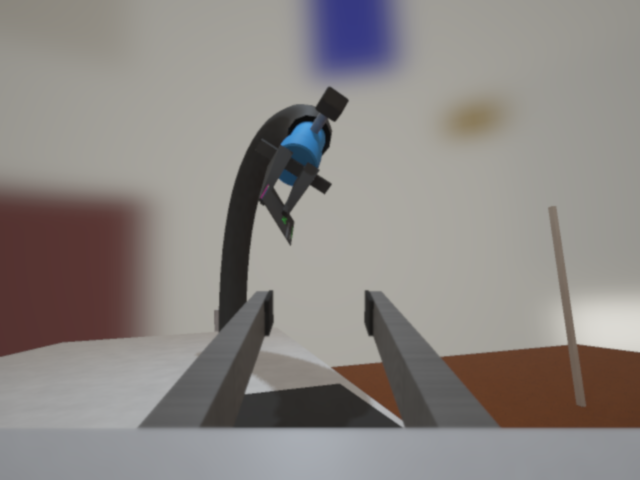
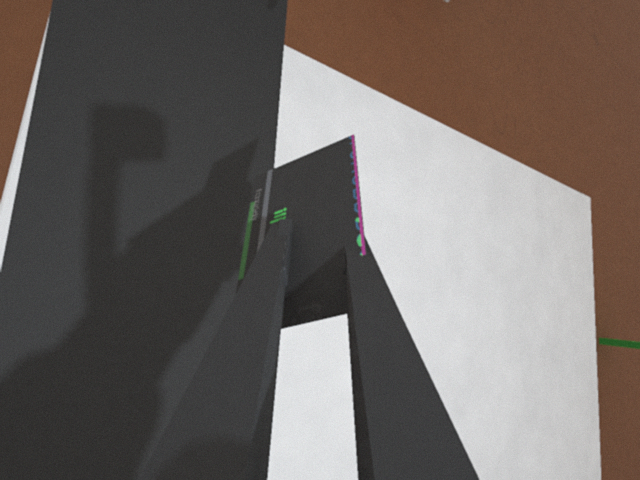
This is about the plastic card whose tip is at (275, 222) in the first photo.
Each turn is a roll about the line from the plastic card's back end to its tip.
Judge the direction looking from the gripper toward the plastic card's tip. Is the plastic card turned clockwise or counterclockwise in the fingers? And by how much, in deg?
Counterclockwise, 28°
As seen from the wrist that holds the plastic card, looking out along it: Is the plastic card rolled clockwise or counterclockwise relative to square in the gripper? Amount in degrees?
Counterclockwise, 28°
